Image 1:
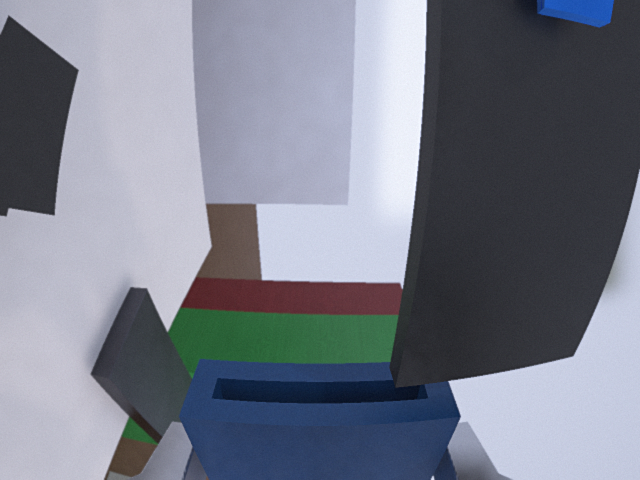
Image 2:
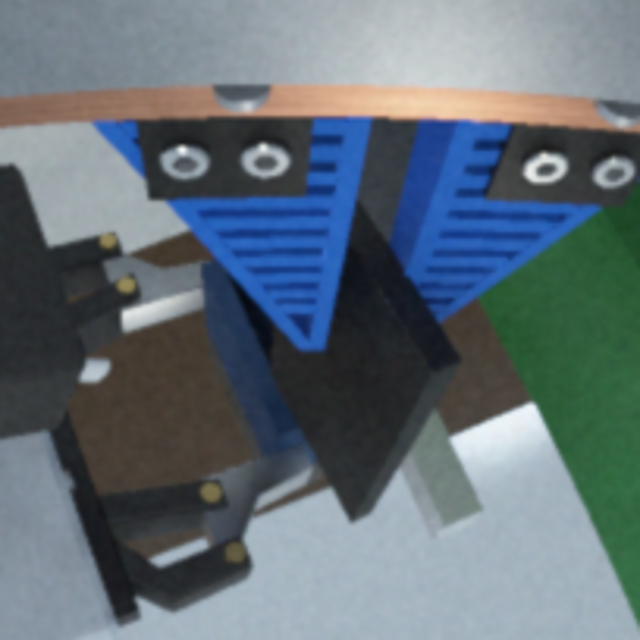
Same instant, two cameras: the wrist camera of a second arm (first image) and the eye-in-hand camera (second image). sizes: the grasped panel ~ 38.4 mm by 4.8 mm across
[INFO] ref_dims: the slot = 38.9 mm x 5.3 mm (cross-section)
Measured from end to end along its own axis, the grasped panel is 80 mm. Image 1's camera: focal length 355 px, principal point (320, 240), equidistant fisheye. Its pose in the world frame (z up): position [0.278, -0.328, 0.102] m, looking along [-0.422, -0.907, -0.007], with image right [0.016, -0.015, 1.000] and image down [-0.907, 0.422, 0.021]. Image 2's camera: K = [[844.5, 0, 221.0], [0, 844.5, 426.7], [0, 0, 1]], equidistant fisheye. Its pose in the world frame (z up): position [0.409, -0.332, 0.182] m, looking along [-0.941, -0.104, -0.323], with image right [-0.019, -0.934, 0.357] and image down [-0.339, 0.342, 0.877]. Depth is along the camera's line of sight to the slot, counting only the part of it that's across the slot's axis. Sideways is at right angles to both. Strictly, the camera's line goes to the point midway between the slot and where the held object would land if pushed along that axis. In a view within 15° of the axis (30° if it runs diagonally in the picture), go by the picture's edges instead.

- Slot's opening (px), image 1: (319, 392)
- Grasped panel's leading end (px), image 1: (491, 365)
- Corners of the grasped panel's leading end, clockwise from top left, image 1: (389, 368), (561, 342), (573, 357), (395, 388)
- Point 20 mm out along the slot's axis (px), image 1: (319, 302)
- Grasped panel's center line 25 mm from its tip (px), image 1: (533, 239)
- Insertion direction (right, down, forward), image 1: [0.00, 0.91, 0.42]
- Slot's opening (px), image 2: (267, 334)
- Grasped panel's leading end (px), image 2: (319, 443)
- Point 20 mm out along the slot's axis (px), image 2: (269, 293)
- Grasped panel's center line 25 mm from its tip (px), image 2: (331, 400)
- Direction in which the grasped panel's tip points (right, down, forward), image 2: [0.02, 0.34, 0.94]
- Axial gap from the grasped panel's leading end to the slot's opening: 5.6 mm
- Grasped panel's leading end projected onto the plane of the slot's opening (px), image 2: (316, 451)
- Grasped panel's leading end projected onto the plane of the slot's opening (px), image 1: (483, 385)
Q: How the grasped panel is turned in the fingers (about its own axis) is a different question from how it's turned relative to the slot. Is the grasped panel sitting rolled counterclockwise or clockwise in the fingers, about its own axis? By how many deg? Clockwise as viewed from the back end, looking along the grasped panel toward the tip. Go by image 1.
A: Counterclockwise, 25 degrees
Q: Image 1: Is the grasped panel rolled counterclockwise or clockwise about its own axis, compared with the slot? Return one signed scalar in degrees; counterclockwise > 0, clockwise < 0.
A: 4
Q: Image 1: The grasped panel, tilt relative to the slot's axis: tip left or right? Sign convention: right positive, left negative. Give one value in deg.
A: -1
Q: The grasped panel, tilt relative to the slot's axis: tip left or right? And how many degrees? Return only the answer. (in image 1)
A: Left, 1 degree
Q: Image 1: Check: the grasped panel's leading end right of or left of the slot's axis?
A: Right
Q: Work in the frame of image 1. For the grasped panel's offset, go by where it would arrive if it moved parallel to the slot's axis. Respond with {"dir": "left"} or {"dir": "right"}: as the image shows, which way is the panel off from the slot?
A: {"dir": "right"}
